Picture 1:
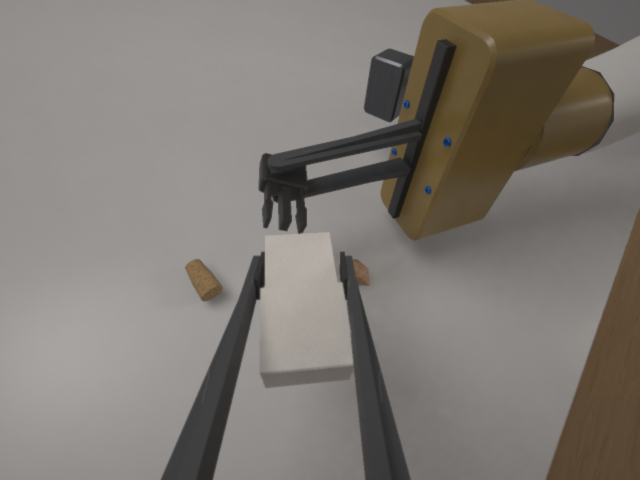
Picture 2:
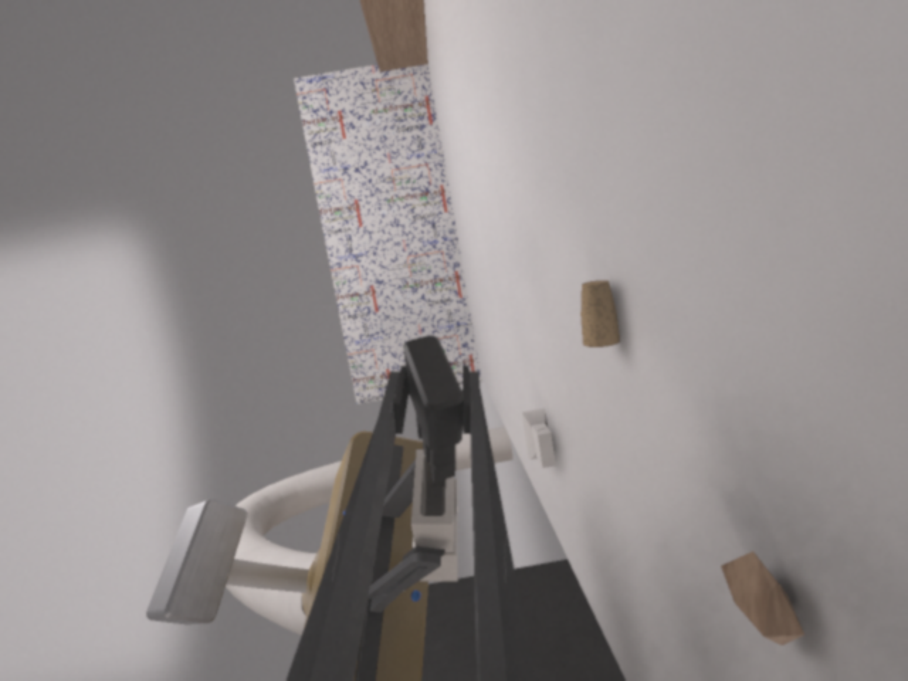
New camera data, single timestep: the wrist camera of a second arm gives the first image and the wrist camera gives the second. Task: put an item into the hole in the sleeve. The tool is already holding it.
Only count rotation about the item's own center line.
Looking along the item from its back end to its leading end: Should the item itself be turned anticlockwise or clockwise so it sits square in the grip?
clockwise
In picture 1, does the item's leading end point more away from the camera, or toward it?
toward
